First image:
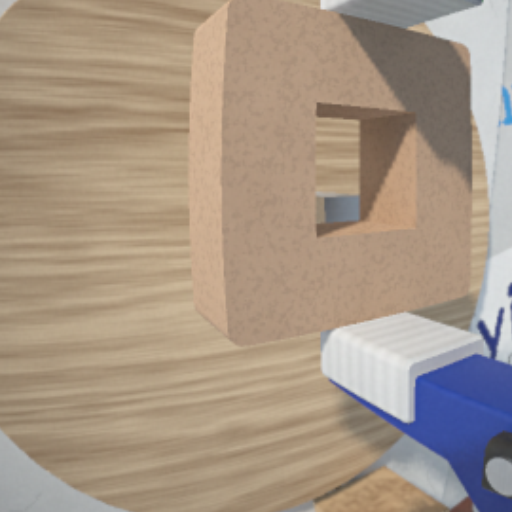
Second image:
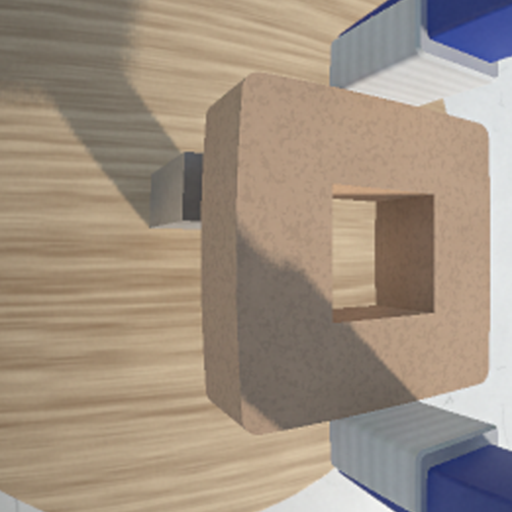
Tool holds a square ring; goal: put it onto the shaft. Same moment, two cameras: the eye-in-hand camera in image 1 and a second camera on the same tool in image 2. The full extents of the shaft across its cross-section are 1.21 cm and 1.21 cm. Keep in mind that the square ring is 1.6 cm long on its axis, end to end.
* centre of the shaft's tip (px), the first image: (348, 224)
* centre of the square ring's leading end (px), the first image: (316, 170)
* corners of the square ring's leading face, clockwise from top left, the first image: (194, 23), (413, 59), (413, 281), (194, 317)
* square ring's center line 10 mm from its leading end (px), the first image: (348, 170)
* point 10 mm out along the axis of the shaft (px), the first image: (376, 228)
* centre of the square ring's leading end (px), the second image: (331, 253)
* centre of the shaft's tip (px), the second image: (215, 187)
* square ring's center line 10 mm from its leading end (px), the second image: (365, 253)
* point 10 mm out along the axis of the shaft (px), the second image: (235, 180)
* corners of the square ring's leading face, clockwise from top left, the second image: (206, 101), (430, 139), (430, 367), (206, 405)
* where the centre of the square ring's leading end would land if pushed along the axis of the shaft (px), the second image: (291, 253)
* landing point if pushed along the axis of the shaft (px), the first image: (281, 170)
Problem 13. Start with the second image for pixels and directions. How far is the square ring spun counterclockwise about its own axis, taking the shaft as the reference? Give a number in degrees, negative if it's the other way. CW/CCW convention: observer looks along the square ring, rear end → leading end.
0
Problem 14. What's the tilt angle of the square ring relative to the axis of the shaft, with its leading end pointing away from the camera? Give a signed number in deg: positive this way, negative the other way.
1
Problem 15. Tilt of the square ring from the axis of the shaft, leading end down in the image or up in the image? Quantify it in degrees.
0°
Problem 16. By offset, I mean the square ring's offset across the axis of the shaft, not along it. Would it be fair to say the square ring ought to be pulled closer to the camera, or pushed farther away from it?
pulled
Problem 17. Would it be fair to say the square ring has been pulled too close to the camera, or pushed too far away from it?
pushed
